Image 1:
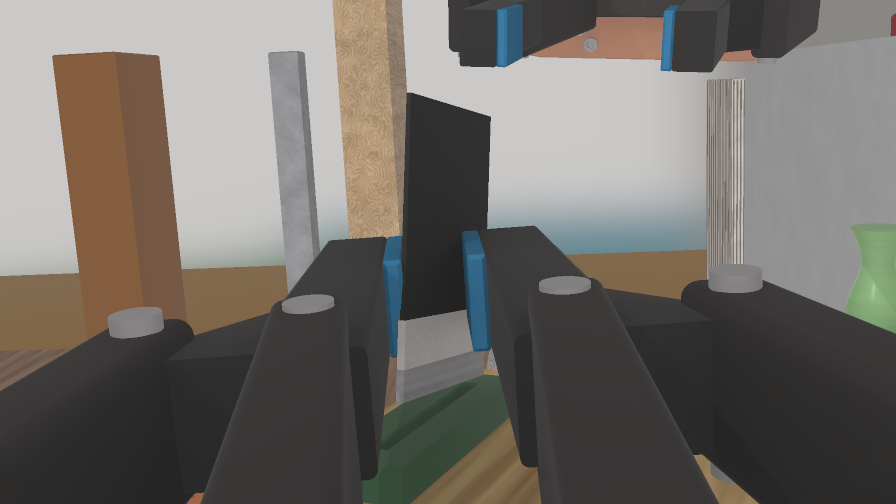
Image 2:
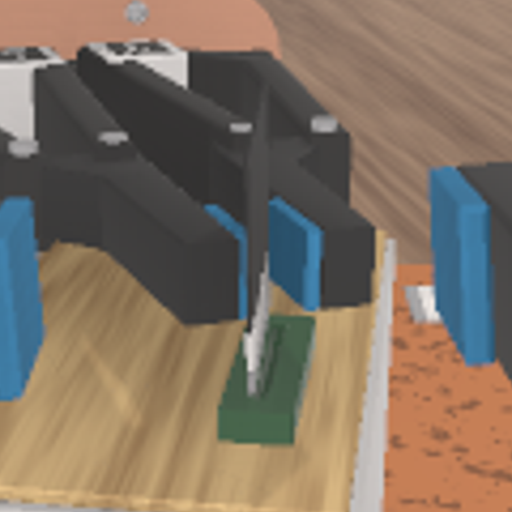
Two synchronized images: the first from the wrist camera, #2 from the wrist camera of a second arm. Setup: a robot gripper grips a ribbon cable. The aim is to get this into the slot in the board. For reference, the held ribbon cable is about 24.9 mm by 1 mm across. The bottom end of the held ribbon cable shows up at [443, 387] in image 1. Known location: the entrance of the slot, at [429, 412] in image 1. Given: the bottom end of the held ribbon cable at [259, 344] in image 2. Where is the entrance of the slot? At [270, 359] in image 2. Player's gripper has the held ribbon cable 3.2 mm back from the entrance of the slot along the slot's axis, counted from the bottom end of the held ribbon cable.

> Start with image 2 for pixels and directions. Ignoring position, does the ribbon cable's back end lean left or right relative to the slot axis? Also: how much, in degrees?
1.6° left
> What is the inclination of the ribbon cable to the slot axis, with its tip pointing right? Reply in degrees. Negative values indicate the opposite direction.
1.6
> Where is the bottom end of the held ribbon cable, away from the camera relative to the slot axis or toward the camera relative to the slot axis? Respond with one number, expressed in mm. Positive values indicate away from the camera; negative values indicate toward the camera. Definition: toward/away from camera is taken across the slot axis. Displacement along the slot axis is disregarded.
-1.5
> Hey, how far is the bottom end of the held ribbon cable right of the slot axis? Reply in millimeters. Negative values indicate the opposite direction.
-1.6
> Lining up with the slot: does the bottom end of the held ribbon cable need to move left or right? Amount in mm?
1.6 mm right
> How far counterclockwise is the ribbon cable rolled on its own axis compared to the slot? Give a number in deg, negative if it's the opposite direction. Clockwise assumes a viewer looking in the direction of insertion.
1.5
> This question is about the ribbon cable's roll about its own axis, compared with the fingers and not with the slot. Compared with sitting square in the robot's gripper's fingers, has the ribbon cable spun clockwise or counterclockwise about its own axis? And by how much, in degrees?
26.3° clockwise
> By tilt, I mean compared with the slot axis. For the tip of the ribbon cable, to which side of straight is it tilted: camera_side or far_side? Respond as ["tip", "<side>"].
["tip", "far_side"]
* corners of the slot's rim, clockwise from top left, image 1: [373, 447], [465, 382], [476, 383], [386, 449]
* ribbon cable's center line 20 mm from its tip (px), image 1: [448, 237]
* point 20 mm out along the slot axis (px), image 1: [421, 265]
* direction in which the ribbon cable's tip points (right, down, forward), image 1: [-0.03, 1.00, 0.03]
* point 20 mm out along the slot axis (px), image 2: [272, 234]
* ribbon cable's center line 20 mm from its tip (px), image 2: [257, 226]
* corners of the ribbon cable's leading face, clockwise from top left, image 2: [264, 300], [271, 300], [254, 393], [247, 393]
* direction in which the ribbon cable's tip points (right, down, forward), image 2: [0.02, 0.88, 0.48]
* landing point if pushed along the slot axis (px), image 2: [259, 364]
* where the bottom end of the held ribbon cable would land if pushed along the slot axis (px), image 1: [444, 409]
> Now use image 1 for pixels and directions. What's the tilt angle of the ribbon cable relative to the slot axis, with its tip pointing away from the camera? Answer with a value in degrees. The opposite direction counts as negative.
-8.1
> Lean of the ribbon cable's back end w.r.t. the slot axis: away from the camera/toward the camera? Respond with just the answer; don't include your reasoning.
away
